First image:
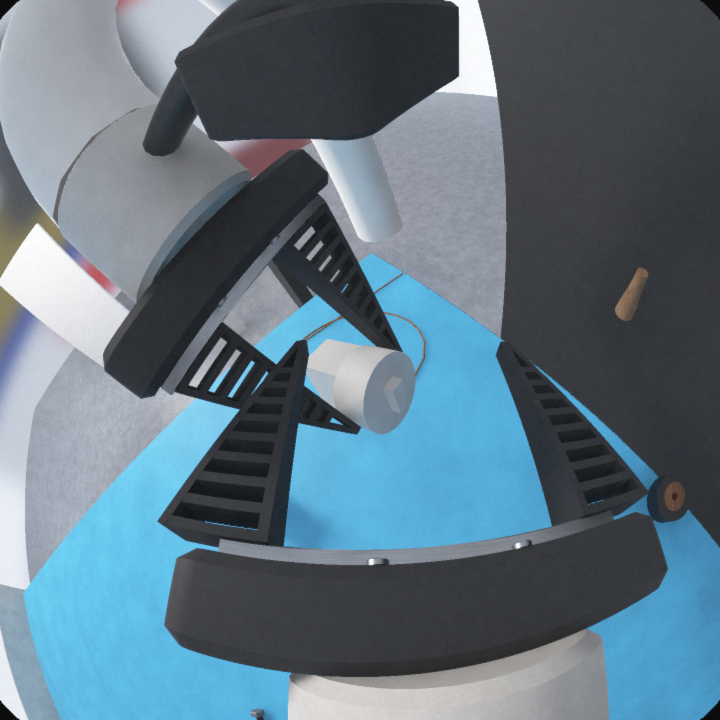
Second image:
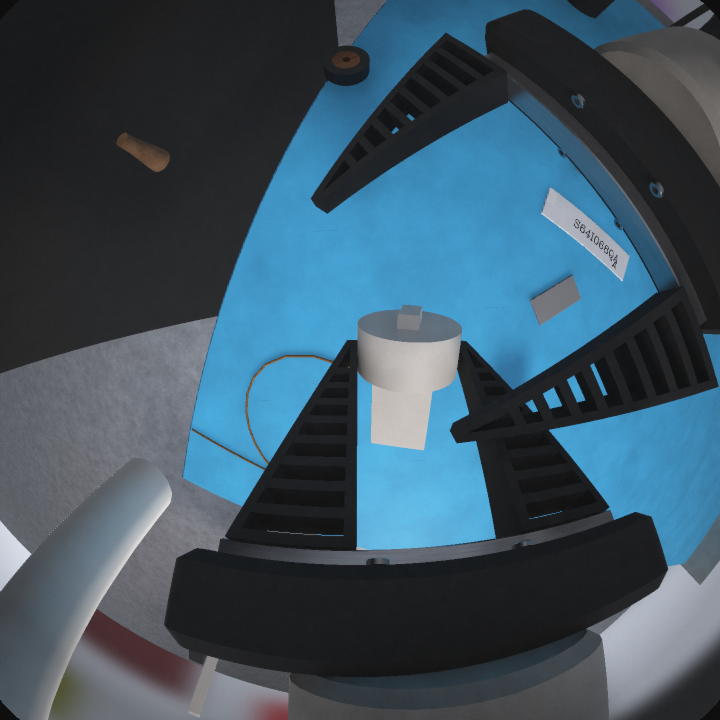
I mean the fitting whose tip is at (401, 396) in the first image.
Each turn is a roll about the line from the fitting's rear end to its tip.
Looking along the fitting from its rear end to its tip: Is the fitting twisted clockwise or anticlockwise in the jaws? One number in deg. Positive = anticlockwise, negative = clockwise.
14
